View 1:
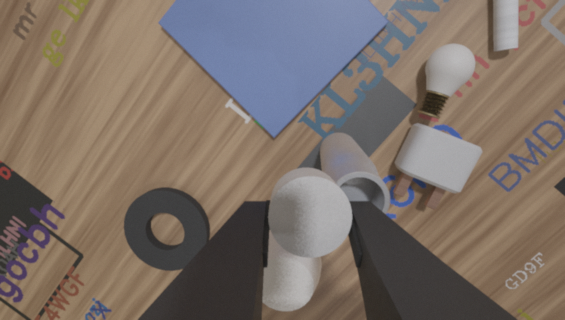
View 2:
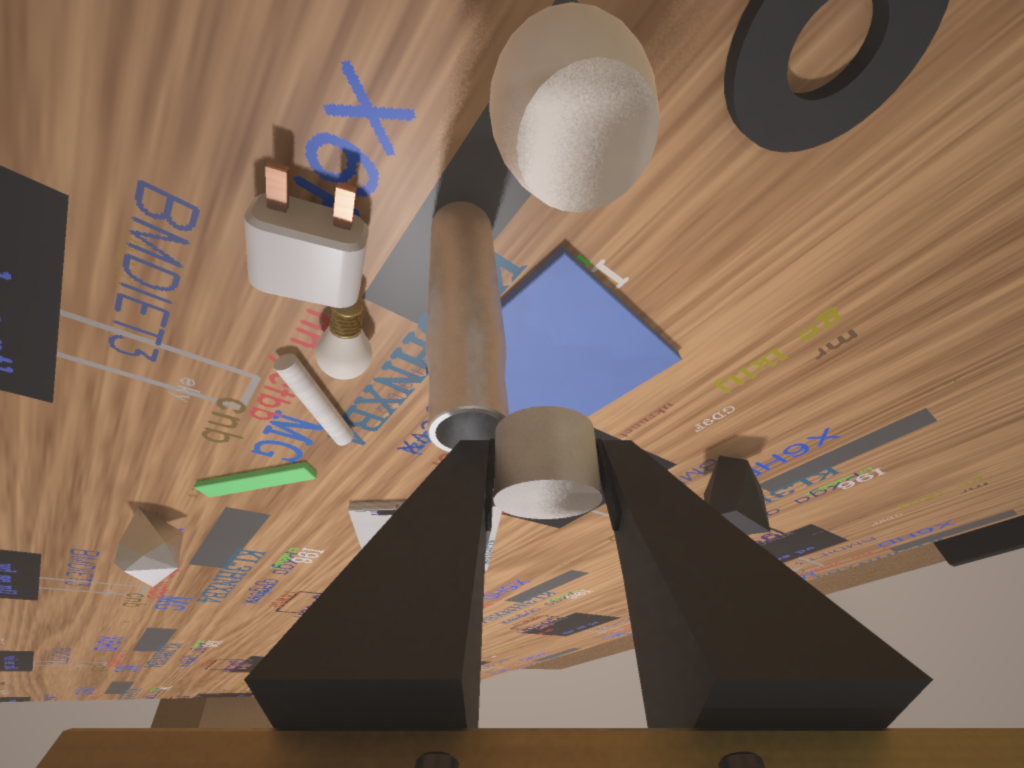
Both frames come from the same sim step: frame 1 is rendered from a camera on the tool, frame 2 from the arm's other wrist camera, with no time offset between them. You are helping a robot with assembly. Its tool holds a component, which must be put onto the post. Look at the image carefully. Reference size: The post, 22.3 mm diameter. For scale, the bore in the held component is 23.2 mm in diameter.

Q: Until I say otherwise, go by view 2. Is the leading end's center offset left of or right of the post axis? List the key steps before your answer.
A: Leading end at (544, 431), post at (469, 432)
Gap along the axis ≈ 1.8 mm
Pushed straight on, it lands at (543, 425)
Its miss has a component of 73.8 px right
Scale that way ≈ 3.72 px/mm
Offset = 73.8 / 3.72 = 19.8 mm
Answer: Right

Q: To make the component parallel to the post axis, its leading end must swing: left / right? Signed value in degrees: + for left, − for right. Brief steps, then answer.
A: Leading end at (544, 431)
10 mm back along its center line: (545, 466)
If it were straight, that would be at (550, 464)
The difference has a component of 4.0 px left
At about 3.95 px/mm, that's 4.0 / 3.95 = 1.0 mm
Its tail end leans asin(1.0 / 10) = 6° that way, so its leading end points right
Answer: 6

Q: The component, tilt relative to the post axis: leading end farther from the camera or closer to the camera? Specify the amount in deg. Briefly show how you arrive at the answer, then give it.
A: Leading end at (544, 431)
10 mm back along its center line: (545, 466)
If it were straight, that would be at (550, 464)
The difference has a component of 1.8 px farther from the camera
At about 2.0 px/mm, that's 1.8 / 2.0 = 0.9 mm
Its tail end leans asin(0.9 / 10) = 5° that way, so its leading end points closer to the camera
Answer: Closer, 5°
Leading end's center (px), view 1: (305, 202)
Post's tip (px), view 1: (359, 201)
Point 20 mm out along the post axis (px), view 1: (368, 222)
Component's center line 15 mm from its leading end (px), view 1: (309, 213)
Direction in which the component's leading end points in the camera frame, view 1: [0.00, -0.12, 0.99]
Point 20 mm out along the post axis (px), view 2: (472, 502)
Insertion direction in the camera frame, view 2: [-0.10, -0.75, 0.65]
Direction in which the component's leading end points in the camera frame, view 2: [0.00, -0.81, 0.58]
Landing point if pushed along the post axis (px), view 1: (305, 200)

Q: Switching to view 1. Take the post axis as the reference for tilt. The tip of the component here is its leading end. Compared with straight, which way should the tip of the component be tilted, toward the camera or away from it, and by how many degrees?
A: Toward the camera, 4°

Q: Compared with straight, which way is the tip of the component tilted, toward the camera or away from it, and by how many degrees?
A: Away from the camera, 4°

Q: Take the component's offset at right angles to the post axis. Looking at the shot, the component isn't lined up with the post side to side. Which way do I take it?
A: Right

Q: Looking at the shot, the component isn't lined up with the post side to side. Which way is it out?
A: Left
